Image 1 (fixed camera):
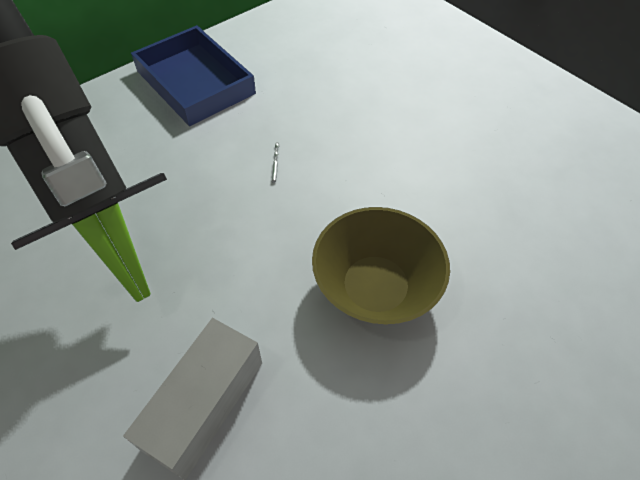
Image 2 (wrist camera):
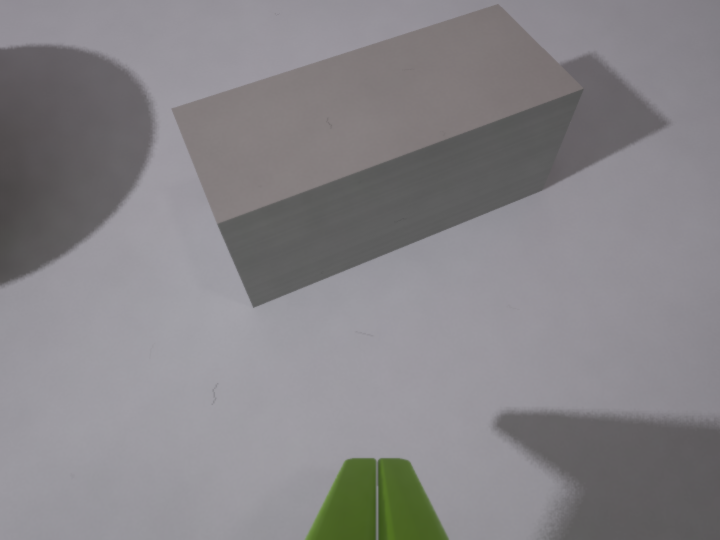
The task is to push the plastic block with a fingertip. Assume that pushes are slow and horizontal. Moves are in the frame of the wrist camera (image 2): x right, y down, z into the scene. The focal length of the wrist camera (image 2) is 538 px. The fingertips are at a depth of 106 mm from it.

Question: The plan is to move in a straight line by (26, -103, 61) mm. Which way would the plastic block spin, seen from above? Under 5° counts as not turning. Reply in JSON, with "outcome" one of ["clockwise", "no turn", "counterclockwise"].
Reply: {"outcome": "counterclockwise"}

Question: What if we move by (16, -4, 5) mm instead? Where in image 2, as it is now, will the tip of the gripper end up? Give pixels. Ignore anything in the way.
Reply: (454, 439)

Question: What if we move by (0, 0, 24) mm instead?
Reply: (374, 429)

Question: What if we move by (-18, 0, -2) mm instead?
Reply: (282, 468)
